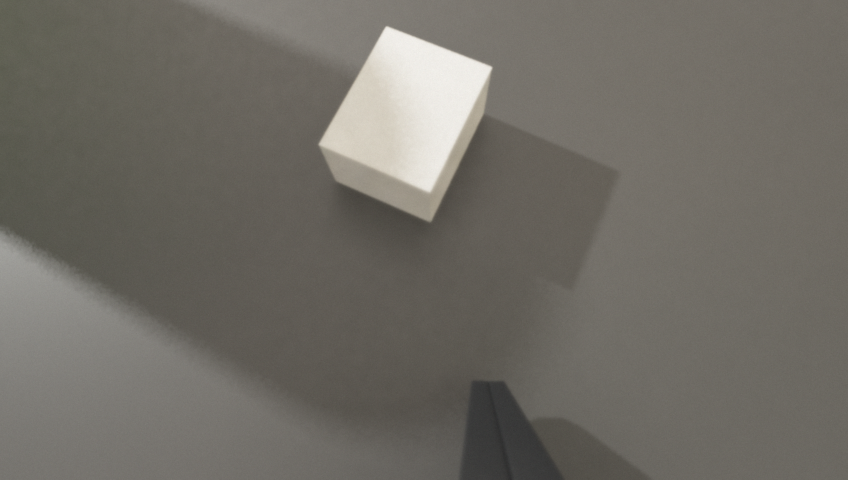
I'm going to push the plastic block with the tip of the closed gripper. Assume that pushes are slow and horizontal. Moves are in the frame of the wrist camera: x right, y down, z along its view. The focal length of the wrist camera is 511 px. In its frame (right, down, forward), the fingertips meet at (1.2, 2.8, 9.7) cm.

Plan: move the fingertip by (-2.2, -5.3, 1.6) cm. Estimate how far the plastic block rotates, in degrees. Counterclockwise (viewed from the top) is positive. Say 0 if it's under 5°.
-14

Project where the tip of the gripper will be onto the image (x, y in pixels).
(378, 126)

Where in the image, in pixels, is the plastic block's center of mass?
(409, 127)
